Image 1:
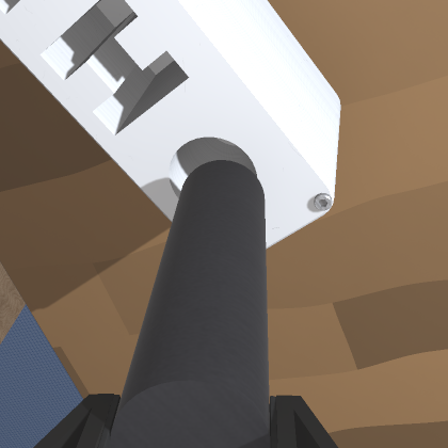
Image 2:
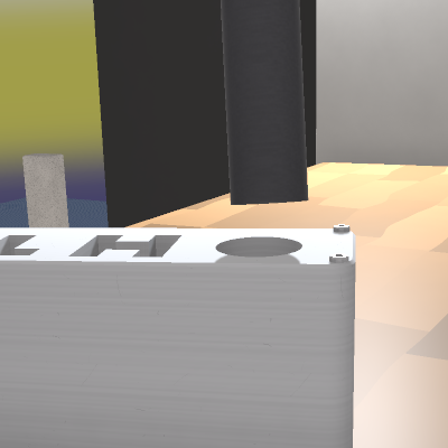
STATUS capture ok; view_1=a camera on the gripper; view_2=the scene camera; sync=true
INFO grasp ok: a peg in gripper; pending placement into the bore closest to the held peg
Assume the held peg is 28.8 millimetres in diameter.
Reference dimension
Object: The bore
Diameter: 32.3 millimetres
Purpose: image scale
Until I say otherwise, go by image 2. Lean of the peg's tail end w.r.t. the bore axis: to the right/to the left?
left
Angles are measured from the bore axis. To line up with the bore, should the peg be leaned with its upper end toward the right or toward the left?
Its upper end should be leaned toward the right.
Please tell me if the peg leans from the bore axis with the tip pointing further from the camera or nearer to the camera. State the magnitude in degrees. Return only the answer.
12° nearer
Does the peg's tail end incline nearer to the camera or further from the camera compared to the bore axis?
further
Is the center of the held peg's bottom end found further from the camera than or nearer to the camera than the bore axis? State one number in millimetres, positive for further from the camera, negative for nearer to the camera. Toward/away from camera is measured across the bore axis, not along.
4.5
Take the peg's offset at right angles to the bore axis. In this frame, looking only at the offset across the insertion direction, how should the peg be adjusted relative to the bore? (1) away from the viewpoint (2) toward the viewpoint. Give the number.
2
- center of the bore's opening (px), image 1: [212, 178]
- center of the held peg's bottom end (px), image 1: [222, 200]
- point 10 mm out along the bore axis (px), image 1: [207, 192]
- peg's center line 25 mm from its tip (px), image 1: [218, 229]
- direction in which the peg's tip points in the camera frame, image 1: [0.02, -0.44, 0.90]
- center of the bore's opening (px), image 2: [258, 246]
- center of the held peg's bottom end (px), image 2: [269, 202]
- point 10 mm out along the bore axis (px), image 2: [258, 220]
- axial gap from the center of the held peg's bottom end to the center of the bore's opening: 15.6 mm
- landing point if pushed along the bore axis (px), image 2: [269, 243]
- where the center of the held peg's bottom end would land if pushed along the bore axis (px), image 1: [229, 178]
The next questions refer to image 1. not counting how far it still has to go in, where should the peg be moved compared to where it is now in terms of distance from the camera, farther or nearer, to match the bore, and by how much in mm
farther, 2.1 mm
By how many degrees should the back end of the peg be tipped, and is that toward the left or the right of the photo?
4°, toward the left.
